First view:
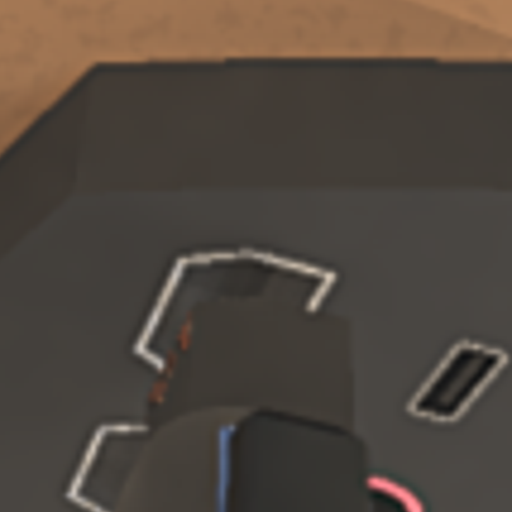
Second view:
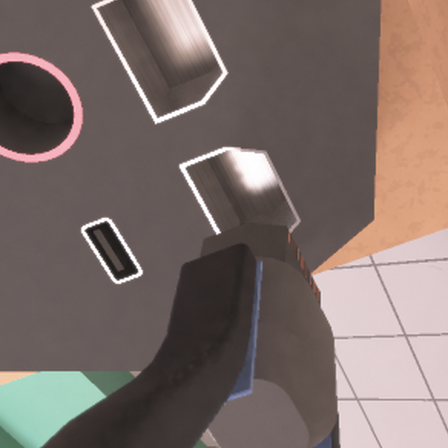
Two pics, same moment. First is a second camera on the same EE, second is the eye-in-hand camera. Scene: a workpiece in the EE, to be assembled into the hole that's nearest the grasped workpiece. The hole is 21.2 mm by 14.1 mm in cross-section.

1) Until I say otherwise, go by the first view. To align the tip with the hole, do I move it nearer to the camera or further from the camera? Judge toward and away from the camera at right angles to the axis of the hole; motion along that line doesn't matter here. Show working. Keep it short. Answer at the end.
The first view: tip at (239, 366), hole at (226, 322)
The second view: tip at (266, 272), hole at (245, 201)
Let g be the gap along the axis, d the offset away from the first view's camera, and s the offset to the right in the first view
s ≈ 1.4 mm
In the first view it looks 4.1 mm out along the axis: 0.76 g + 0.65 d = 4.1
In the second view it looks 11.6 mm out along the axis: 0.49 g - 0.56 d + 0.67 s = 11.6
Solving: g = 12.4 mm, d = -8.2 mm
Final answer: further

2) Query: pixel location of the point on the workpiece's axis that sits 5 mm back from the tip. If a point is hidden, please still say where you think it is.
(238, 408)

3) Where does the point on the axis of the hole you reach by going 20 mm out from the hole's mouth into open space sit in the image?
(221, 478)

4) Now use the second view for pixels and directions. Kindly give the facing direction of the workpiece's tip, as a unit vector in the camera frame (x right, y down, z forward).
[0.00, -0.47, 0.88]

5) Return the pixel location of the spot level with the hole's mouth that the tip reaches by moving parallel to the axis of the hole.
(269, 234)

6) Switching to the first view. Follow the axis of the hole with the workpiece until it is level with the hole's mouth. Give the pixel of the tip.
(242, 271)
